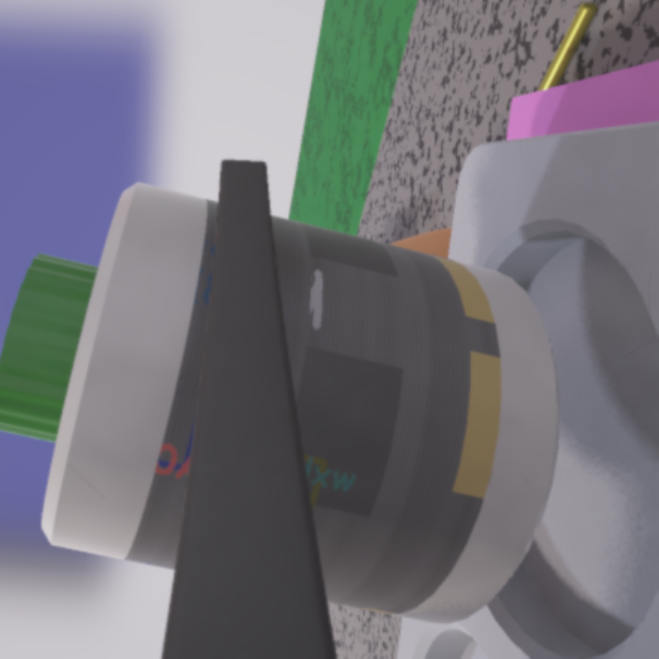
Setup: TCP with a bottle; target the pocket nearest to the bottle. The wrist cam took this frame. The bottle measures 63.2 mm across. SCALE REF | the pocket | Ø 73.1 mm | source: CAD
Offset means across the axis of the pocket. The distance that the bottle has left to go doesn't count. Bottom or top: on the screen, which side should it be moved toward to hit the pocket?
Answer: top
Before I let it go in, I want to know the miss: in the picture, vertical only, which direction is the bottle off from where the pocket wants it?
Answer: Down
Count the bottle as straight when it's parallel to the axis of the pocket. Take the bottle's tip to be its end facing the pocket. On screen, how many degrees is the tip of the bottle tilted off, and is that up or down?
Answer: 8.8°, down
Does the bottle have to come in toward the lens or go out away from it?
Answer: in
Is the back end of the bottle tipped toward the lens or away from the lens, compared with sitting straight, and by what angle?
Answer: Toward the lens, 7.1°
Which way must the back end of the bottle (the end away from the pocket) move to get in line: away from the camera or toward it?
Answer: Away from the camera
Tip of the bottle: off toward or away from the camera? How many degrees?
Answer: Away, 7.1°
